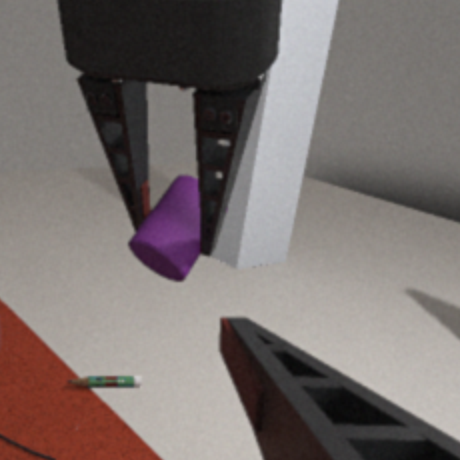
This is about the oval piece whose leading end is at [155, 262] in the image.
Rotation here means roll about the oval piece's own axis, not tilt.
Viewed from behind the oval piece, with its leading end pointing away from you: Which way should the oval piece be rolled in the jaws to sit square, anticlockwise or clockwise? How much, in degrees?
Clockwise, 30°
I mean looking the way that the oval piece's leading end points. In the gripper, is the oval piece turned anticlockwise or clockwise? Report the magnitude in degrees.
Anticlockwise, 30°
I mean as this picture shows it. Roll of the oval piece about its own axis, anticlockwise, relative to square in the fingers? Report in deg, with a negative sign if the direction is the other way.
-30
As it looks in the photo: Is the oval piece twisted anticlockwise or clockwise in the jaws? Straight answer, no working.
Clockwise
